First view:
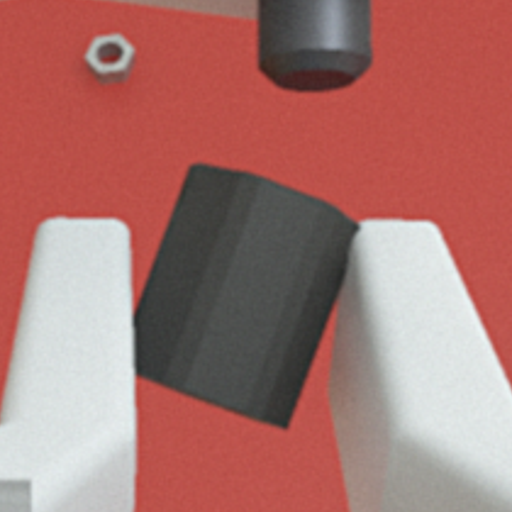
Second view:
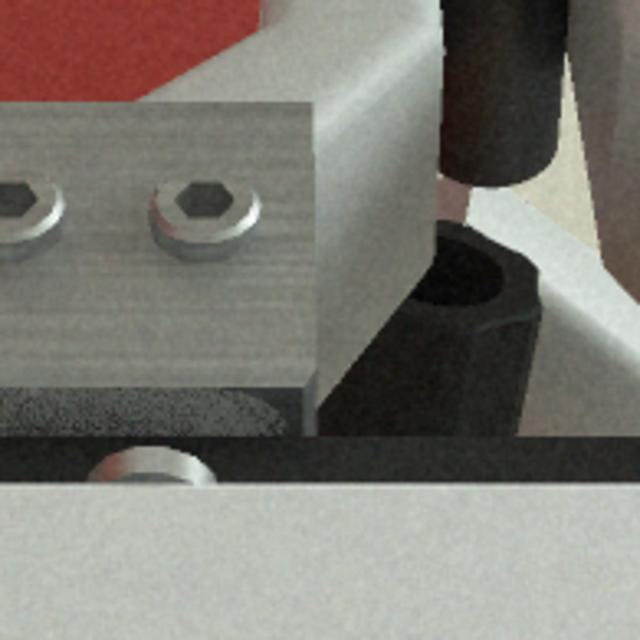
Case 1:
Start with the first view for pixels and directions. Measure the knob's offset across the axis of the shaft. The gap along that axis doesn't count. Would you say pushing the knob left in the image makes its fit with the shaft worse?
Yes

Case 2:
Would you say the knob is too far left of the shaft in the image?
Yes

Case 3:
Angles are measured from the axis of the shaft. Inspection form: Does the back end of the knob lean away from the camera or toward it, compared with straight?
The back end leans 3° away from the camera.

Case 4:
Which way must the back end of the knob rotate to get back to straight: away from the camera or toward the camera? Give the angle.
Toward the camera, 3°

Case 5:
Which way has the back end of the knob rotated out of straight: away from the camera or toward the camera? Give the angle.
Away from the camera, 3°

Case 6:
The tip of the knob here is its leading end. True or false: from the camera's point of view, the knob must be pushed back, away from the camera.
False

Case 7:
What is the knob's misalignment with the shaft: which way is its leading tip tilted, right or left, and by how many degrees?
Right, 21 degrees

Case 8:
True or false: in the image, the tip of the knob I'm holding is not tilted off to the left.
True

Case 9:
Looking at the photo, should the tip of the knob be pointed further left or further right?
It should be pointed further left.
